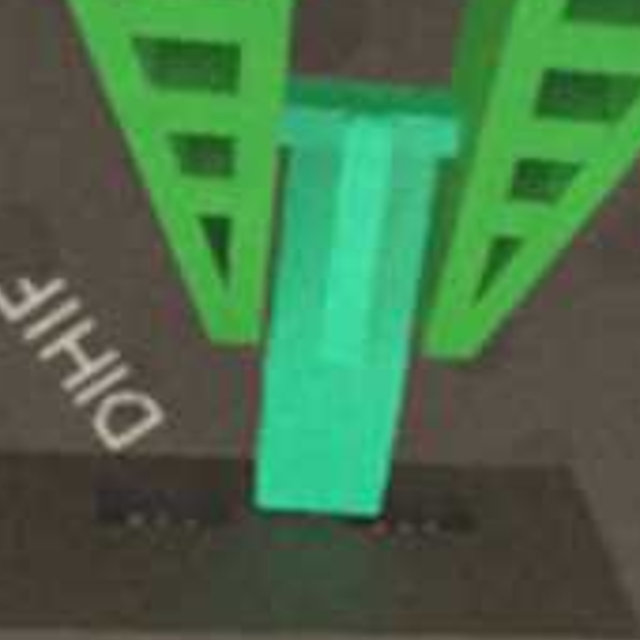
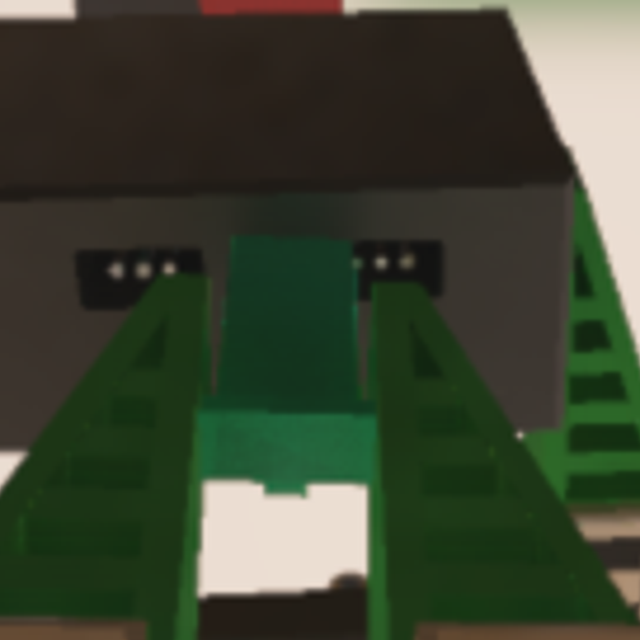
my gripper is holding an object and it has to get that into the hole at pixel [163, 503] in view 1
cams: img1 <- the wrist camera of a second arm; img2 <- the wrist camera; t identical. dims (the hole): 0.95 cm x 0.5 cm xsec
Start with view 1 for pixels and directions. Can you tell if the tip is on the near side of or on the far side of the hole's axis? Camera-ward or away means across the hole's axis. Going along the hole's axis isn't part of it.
far side
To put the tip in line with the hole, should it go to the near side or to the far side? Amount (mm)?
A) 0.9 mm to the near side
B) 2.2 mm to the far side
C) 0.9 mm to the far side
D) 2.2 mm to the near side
D
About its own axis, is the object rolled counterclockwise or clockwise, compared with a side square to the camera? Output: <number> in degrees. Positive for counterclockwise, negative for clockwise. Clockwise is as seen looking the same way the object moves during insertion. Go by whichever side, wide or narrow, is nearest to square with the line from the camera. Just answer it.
+6
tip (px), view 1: (316, 495)
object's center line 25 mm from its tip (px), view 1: (363, 129)
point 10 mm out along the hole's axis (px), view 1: (167, 375)
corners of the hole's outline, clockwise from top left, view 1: (98, 482), (227, 486), (230, 525), (97, 522)
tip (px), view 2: (291, 263)
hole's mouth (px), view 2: (141, 278)
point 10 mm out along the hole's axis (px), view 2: (128, 340)
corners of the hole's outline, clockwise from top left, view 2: (72, 250), (202, 246), (207, 306), (81, 310)
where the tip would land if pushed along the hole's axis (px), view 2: (291, 261)
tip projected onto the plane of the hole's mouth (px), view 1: (316, 499)
